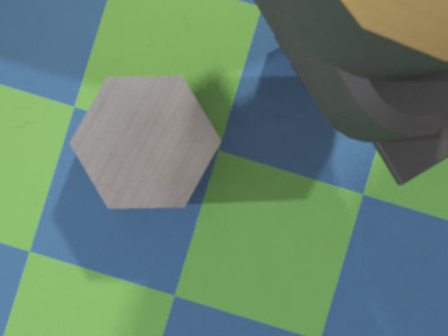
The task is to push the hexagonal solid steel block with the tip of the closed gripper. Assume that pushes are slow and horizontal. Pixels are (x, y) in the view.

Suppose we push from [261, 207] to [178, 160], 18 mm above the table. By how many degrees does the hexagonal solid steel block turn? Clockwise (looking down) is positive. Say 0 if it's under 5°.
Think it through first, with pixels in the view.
In the view, it goes mostly left.
The center of mass is at [147, 143].
The push's line passes through the center of mass.
Pushing left, through the center of mass, slides it with almost no turn.
Answer: 0
